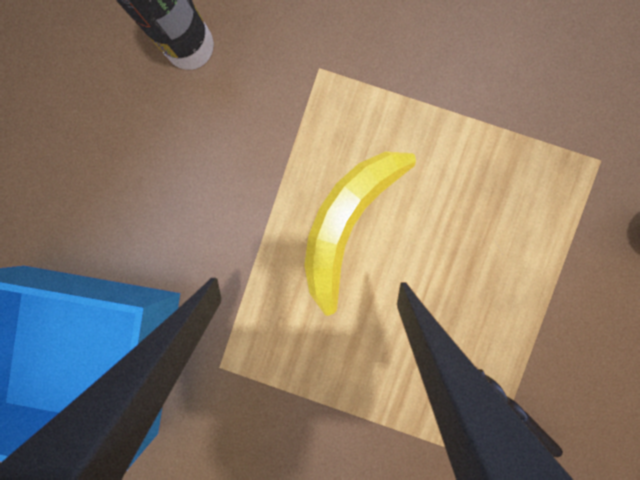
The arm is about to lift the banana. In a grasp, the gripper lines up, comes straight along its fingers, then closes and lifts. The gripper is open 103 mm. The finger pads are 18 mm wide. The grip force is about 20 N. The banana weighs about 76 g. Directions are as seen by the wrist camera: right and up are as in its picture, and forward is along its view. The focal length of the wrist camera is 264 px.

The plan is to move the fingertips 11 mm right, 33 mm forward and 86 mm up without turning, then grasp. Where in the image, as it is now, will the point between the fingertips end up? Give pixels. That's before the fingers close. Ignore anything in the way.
[326, 159]

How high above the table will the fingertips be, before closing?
44 mm

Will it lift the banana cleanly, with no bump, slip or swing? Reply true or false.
false
